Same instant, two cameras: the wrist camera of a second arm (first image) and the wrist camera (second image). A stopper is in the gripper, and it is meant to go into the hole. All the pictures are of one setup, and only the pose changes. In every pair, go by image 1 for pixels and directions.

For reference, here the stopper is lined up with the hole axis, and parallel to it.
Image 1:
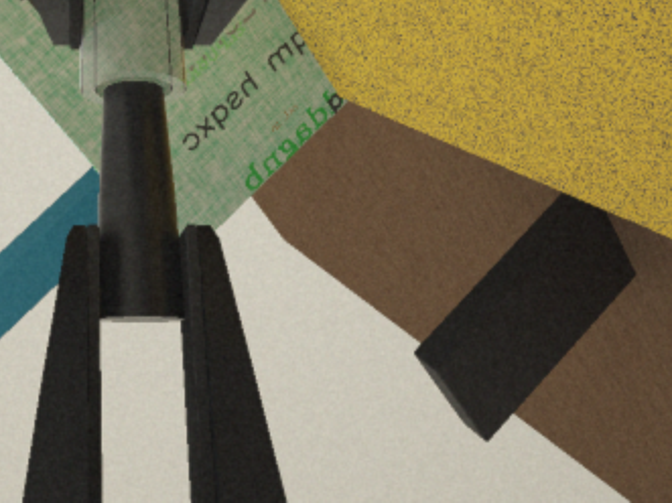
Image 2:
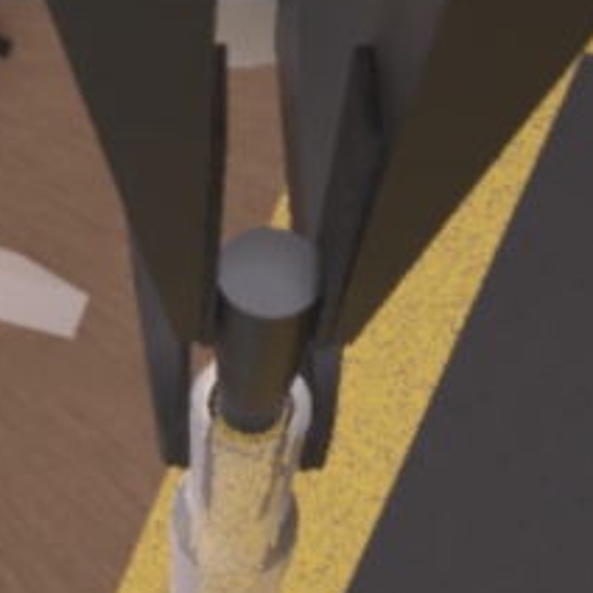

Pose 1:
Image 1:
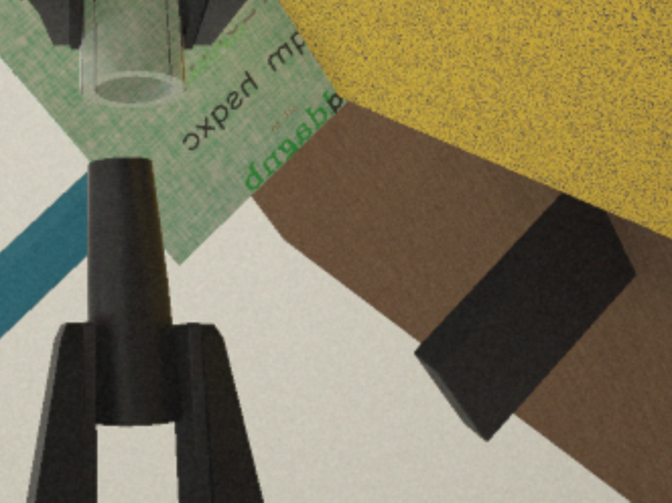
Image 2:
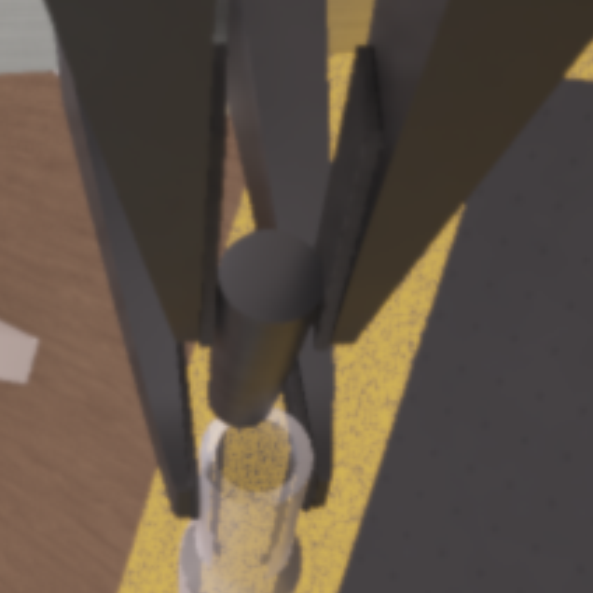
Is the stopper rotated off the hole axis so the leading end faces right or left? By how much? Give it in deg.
Left, 2 degrees

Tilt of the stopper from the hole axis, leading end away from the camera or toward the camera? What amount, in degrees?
Toward, 5 degrees

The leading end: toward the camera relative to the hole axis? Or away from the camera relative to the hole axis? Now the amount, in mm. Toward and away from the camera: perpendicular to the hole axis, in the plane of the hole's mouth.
Toward, 3.2 mm

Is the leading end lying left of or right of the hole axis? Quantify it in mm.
Left, 2.3 mm
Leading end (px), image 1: [119, 163]
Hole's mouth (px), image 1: [133, 90]
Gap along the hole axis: 12.2 mm

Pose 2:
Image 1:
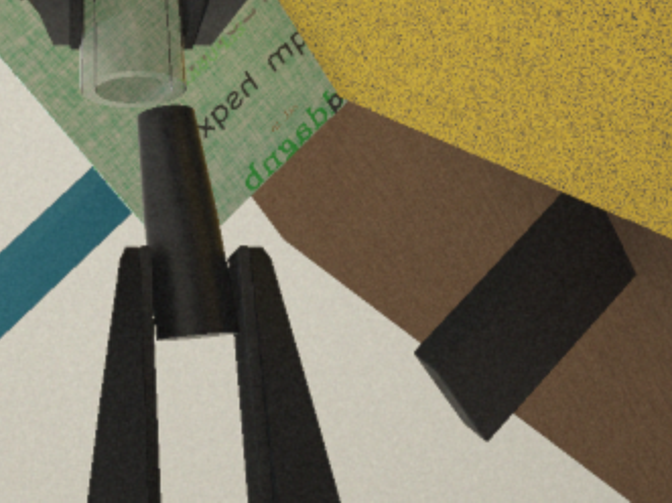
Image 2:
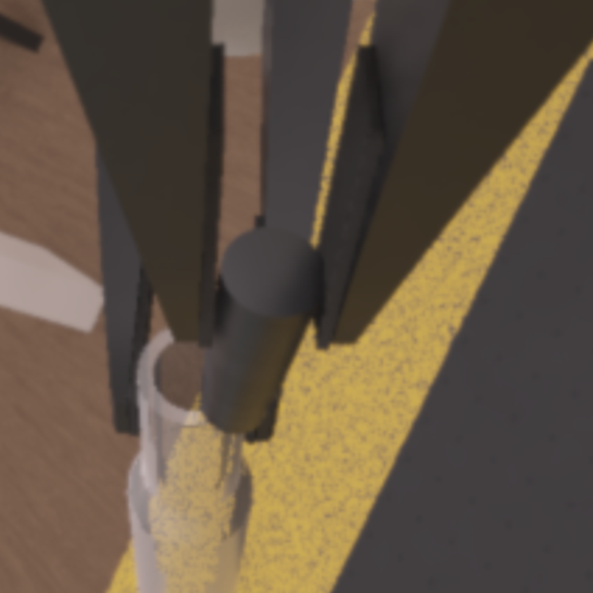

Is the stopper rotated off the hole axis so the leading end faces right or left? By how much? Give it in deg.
Left, 5 degrees

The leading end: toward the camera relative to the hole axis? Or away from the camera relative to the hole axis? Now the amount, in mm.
Away, 5.9 mm

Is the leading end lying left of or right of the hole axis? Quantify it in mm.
Right, 4.8 mm
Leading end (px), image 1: [165, 114]
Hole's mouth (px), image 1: [133, 90]
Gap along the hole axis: 2.1 mm

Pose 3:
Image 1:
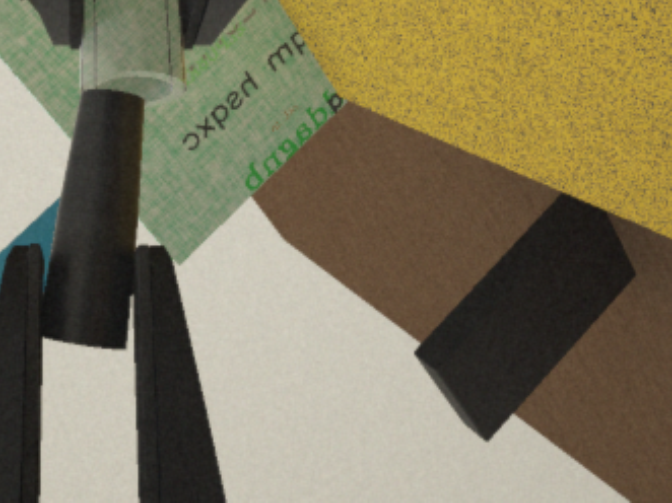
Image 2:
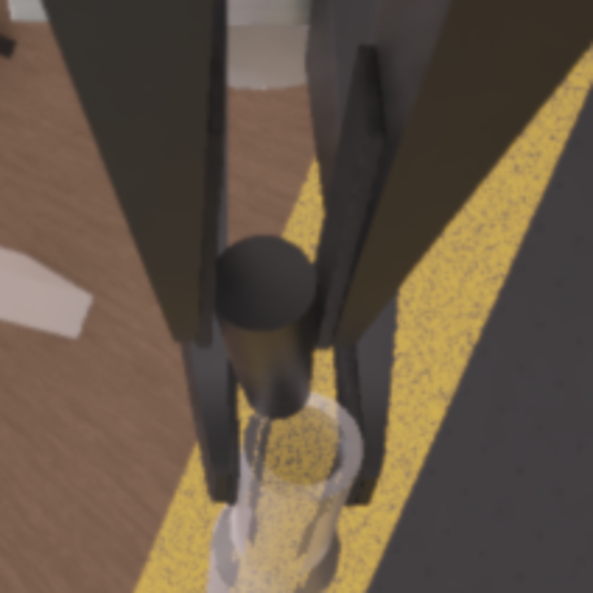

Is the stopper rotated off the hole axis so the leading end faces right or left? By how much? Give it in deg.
Right, 8 degrees

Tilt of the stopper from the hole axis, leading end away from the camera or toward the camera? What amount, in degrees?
Toward, 6 degrees

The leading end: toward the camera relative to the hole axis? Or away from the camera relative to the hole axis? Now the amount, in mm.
Toward, 7.0 mm

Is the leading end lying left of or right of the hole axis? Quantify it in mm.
Left, 3.1 mm
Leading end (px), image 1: [112, 97]
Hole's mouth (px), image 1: [133, 90]
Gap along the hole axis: 3.6 mm
